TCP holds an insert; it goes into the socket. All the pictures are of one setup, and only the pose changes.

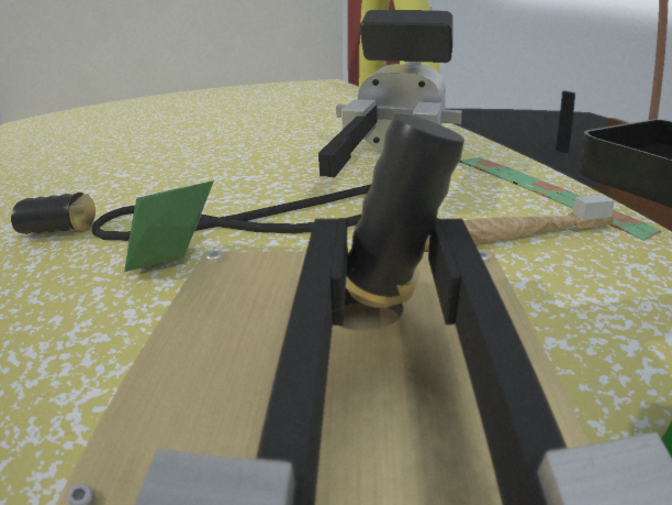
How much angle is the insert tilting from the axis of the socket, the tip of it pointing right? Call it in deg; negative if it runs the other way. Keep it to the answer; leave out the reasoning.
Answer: -17

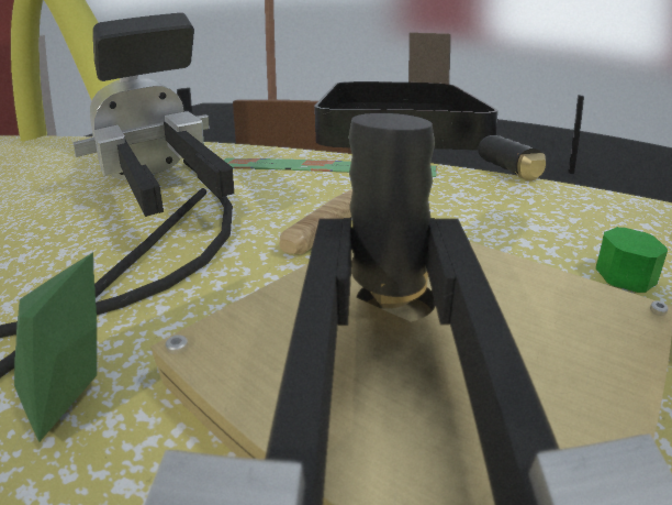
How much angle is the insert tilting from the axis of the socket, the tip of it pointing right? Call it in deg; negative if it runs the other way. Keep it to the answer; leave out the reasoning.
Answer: 0

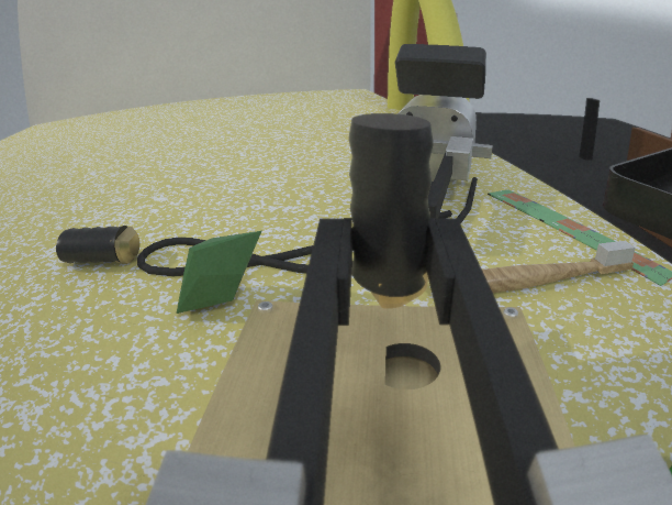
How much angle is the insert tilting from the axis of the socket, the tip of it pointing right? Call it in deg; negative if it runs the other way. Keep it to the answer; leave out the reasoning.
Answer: 0

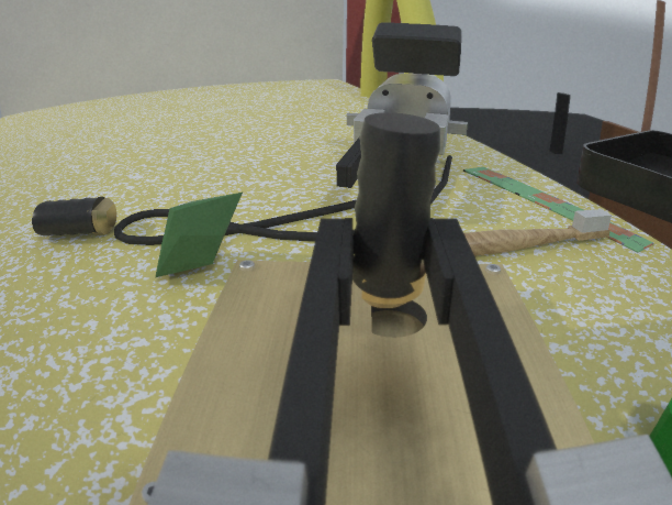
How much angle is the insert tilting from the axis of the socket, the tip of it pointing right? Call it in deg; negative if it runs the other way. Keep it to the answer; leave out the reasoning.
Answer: -3

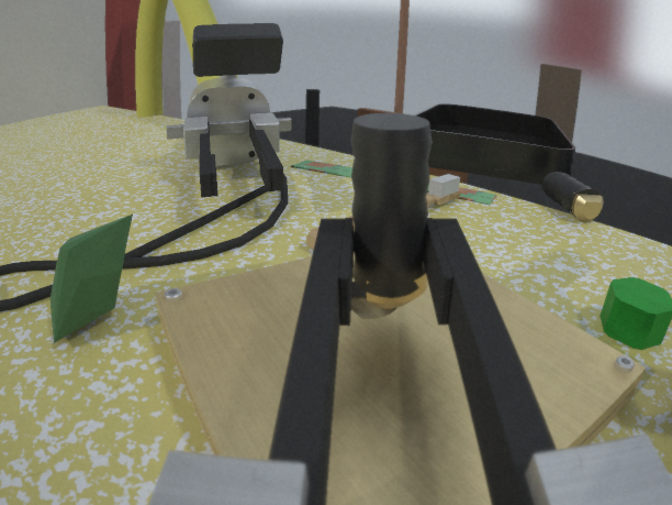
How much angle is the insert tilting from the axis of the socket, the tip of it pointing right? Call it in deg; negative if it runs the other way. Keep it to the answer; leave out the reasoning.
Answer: 3

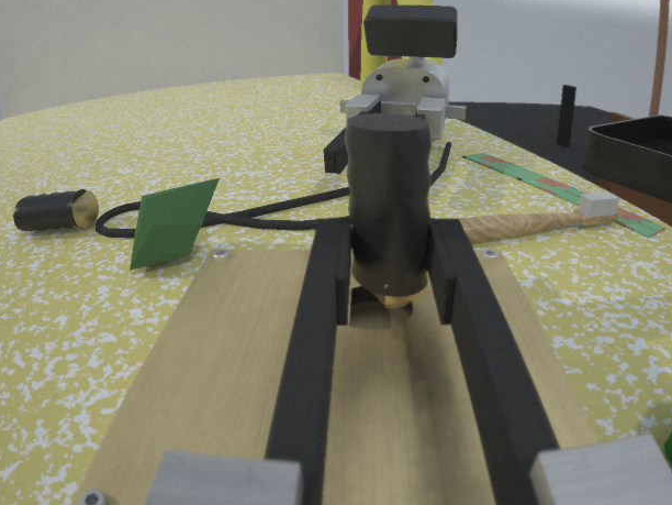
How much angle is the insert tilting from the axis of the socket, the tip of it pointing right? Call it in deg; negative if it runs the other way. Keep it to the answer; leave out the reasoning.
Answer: 2

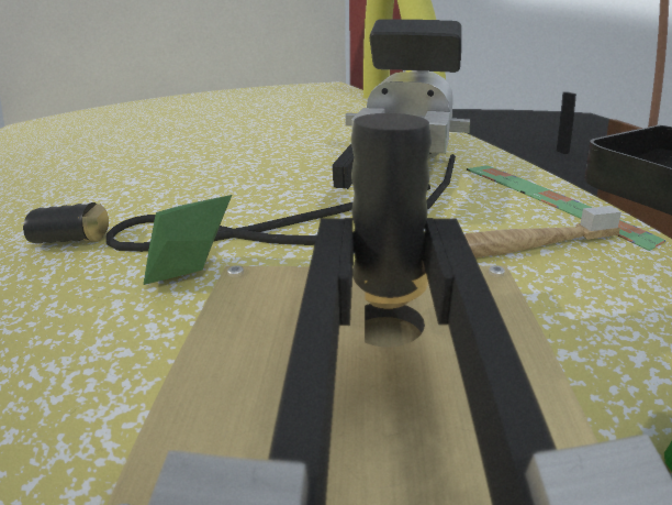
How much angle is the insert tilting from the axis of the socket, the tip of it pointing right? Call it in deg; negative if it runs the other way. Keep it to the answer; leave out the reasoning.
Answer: 0

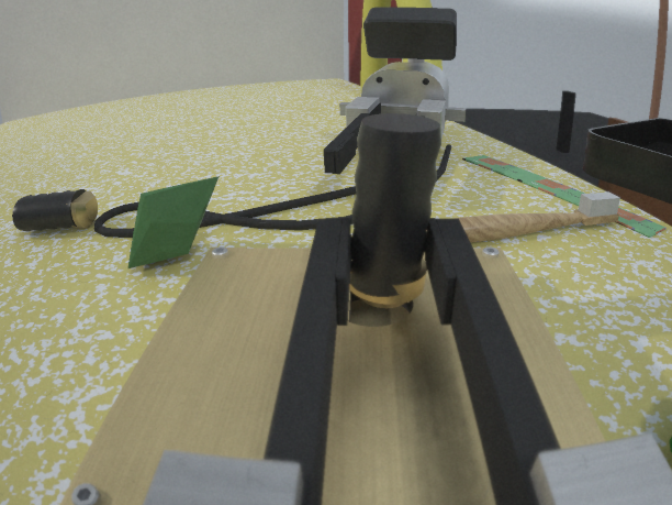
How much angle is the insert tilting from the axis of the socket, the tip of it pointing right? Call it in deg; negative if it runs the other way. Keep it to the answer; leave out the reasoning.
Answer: -4
